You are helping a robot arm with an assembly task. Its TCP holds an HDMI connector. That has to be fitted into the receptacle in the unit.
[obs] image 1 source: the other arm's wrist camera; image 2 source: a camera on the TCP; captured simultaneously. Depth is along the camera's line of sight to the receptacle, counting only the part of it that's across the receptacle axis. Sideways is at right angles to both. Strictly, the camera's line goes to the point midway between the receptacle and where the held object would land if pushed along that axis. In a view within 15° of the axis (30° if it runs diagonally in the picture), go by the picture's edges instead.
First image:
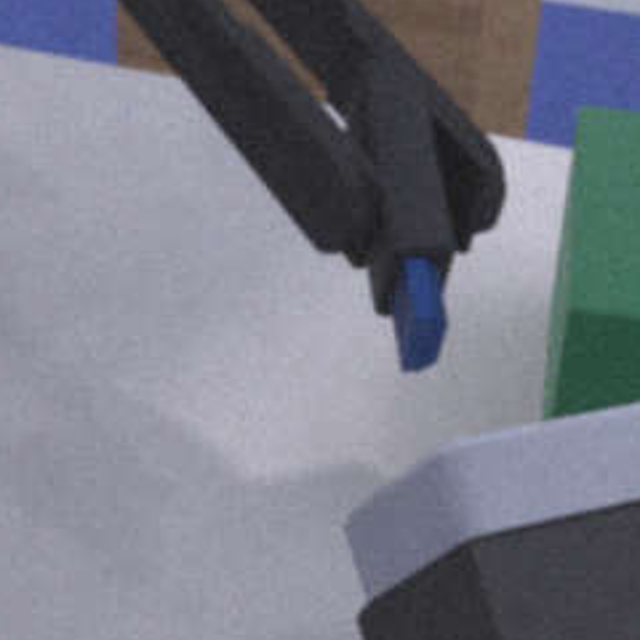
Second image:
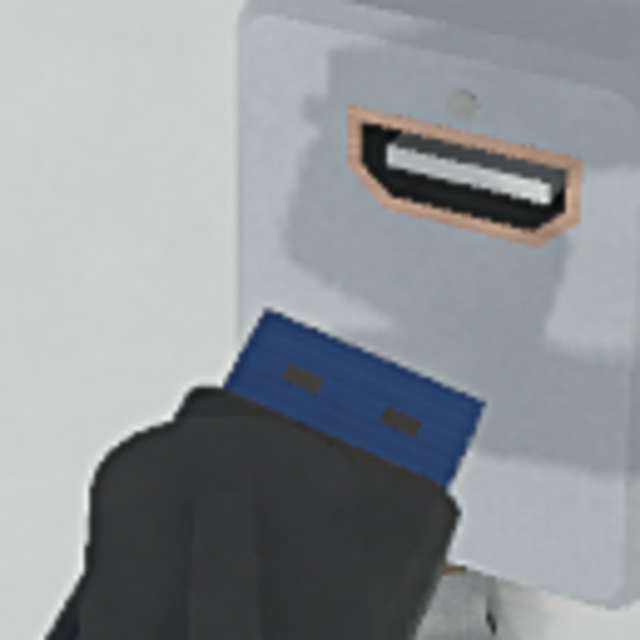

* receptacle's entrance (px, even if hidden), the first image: [442, 474]
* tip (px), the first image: [425, 346]
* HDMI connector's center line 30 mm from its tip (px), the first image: [389, 150]
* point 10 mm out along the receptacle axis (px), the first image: [417, 399]
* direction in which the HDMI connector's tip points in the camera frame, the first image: [0.12, 0.90, -0.42]
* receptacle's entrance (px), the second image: [461, 179]
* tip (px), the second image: [368, 377]
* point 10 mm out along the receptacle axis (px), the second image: [393, 245]
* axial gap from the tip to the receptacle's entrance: 17.1 mm
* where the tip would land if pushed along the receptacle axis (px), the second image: [487, 254]
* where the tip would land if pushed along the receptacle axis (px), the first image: [469, 472]
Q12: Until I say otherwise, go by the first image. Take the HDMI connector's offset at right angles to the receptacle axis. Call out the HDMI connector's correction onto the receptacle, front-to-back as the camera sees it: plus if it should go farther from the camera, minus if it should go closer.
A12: -4.2 mm
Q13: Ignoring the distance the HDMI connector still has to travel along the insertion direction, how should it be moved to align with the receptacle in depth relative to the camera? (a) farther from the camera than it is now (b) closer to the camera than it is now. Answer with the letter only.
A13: b
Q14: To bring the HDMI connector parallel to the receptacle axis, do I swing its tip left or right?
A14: right
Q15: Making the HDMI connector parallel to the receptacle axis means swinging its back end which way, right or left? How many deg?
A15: left, 8°
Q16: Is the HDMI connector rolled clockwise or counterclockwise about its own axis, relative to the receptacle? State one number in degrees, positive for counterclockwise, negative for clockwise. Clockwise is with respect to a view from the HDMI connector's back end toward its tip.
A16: -16
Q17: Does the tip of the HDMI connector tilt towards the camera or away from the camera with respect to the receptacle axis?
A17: towards
